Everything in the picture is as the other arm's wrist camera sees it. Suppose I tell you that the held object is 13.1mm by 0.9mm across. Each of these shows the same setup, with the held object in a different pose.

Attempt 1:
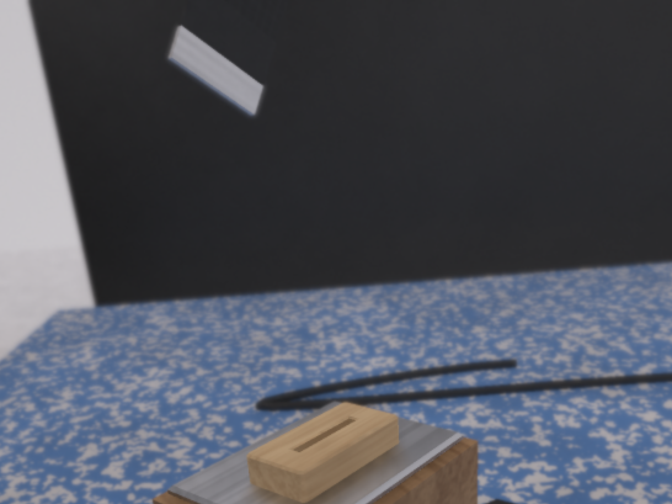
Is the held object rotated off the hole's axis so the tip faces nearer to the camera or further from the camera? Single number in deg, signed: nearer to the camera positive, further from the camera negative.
23

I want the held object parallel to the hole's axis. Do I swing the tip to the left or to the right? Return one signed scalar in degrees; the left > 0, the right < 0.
-23

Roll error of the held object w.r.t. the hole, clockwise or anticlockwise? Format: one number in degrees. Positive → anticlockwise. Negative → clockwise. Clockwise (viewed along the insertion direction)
-8

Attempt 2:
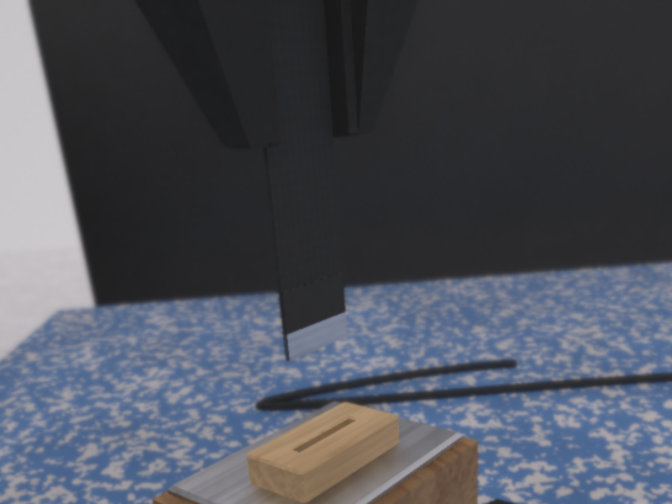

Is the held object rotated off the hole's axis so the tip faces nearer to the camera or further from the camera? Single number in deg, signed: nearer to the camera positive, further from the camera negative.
0

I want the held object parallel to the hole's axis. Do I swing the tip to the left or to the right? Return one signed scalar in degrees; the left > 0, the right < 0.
0

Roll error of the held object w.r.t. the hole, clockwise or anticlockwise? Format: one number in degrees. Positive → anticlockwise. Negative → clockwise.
0

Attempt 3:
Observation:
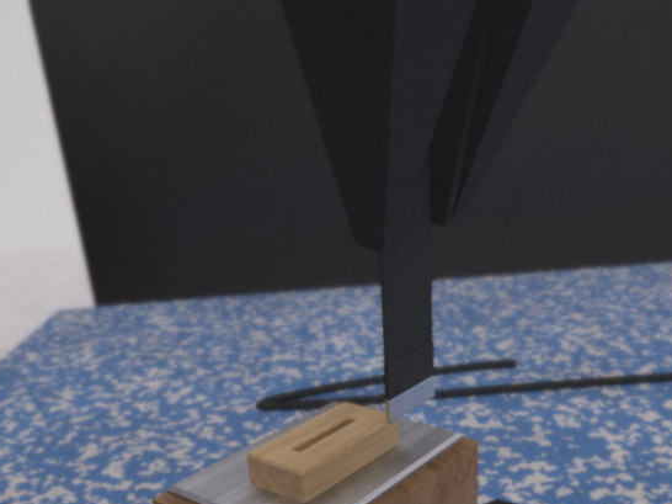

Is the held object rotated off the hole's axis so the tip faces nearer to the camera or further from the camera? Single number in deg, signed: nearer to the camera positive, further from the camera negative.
0

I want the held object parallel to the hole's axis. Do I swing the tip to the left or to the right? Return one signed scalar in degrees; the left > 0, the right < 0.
0

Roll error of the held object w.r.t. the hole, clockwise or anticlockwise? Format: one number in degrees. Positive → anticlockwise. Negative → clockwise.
1

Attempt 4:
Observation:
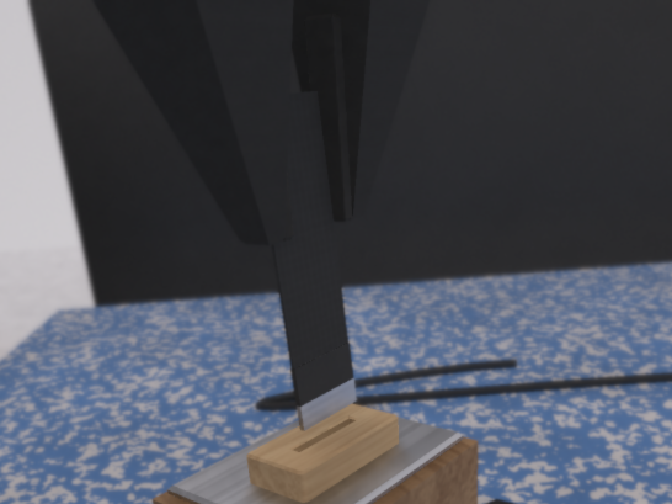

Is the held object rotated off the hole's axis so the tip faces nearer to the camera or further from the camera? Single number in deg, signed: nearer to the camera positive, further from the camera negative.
1

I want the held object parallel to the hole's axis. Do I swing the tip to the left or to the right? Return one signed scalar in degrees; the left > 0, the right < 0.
3

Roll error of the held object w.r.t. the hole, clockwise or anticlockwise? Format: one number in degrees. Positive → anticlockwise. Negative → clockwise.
1

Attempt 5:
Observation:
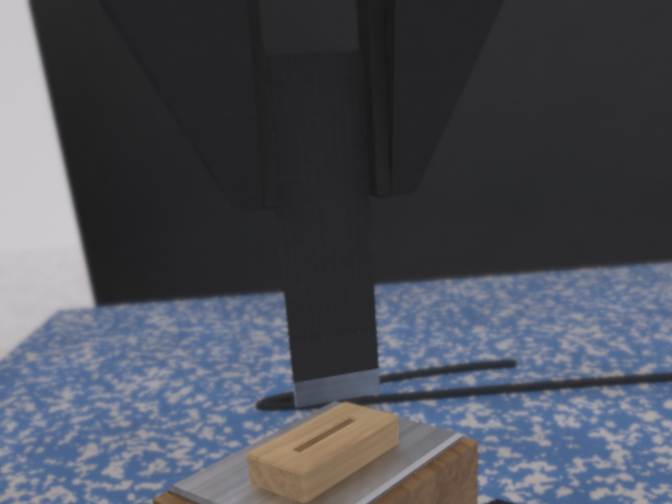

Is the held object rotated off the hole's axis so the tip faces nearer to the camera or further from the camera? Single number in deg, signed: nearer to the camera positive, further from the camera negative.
0

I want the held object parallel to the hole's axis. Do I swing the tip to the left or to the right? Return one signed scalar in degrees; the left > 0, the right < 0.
0

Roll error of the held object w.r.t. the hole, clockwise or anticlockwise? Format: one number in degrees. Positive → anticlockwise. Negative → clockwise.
-34

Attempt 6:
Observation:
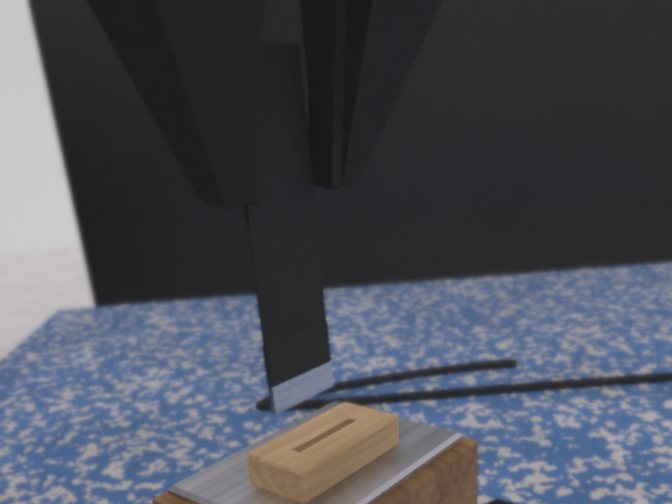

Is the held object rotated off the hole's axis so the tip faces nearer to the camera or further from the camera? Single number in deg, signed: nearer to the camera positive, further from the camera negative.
2

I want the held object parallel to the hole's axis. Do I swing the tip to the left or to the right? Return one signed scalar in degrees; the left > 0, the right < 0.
1

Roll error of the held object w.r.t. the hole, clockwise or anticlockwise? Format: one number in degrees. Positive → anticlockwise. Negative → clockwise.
2

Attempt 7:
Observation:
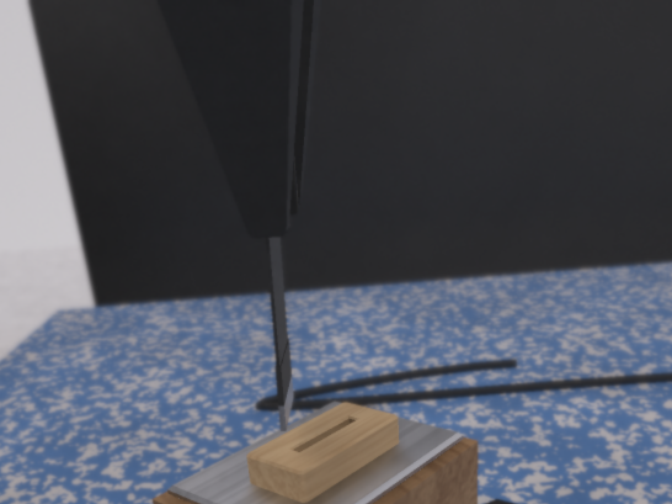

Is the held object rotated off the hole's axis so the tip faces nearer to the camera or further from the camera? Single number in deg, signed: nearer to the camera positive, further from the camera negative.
-1

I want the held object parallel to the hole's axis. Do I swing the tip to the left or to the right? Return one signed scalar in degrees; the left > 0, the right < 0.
-2

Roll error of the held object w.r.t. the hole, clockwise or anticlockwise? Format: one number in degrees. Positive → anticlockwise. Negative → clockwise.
38
